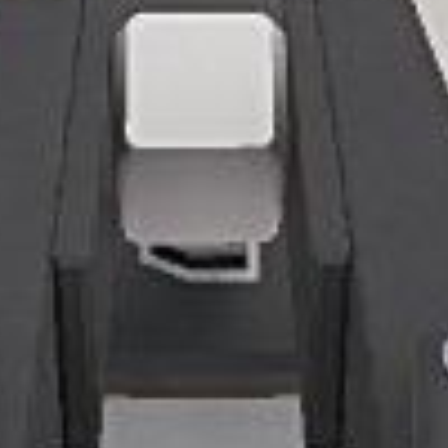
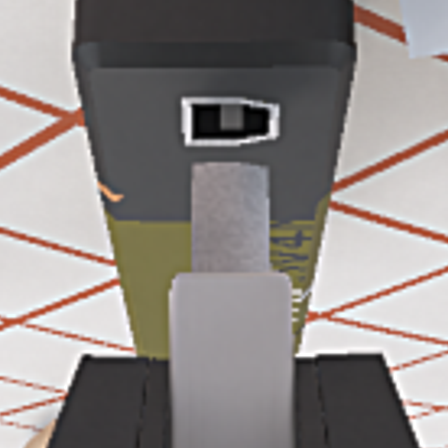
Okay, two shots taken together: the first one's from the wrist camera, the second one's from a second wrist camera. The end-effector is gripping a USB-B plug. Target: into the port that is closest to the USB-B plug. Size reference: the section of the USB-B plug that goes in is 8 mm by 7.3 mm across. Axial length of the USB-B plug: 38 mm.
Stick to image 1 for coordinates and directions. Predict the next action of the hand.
It's lined up and straight, so slide it straight in.
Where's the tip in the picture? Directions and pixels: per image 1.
(200, 207)
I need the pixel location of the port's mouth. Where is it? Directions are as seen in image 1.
(199, 221)
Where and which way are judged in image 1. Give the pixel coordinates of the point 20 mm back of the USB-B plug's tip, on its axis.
(200, 150)
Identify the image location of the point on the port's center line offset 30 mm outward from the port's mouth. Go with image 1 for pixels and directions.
(199, 136)
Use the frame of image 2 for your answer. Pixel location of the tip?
(230, 177)
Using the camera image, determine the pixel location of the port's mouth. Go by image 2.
(230, 121)
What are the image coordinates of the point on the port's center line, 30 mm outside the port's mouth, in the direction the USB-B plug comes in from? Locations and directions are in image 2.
(233, 407)
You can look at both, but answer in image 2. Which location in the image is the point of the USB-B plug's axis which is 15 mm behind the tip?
(231, 319)
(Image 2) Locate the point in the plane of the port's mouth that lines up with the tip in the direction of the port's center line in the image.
(229, 121)
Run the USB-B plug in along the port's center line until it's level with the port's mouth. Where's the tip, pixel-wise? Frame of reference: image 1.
(200, 222)
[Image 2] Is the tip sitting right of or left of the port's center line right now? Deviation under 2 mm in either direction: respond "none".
none
